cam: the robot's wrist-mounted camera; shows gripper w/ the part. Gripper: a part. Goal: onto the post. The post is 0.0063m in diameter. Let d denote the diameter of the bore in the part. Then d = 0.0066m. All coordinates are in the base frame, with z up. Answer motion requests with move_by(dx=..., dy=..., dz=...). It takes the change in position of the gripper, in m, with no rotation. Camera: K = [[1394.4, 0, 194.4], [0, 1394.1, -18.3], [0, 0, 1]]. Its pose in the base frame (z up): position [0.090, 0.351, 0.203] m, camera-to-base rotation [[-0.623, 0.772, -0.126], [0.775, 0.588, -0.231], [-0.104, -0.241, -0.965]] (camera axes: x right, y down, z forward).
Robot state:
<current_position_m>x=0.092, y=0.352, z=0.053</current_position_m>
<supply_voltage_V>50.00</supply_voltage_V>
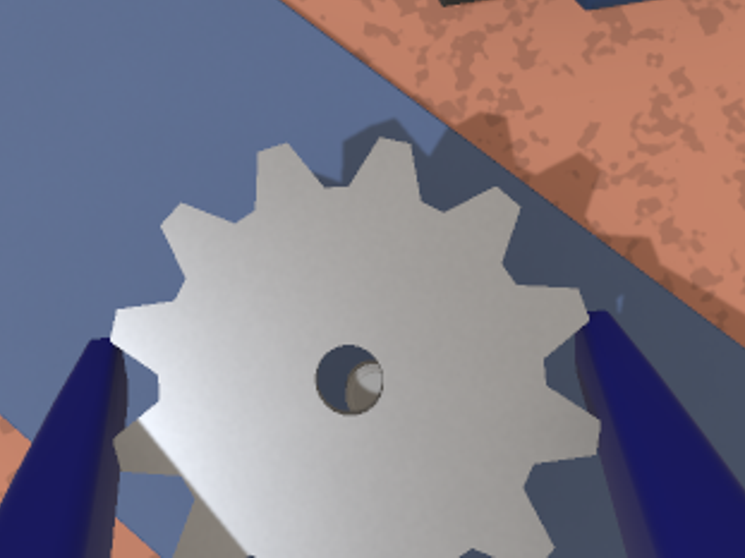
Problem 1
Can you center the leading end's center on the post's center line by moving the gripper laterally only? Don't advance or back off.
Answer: move_by(dx=0.000, dy=0.003, dz=0.000)
